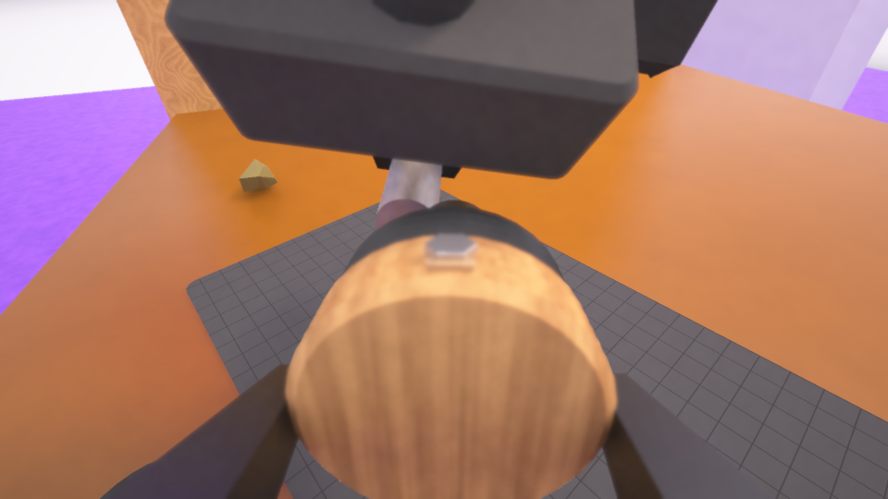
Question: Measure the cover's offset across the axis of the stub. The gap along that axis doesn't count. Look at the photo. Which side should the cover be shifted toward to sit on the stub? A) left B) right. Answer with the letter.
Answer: A
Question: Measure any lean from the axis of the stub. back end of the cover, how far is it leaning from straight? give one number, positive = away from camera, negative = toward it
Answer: -14.7°
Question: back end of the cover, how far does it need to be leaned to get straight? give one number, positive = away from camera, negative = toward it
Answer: +14.7°
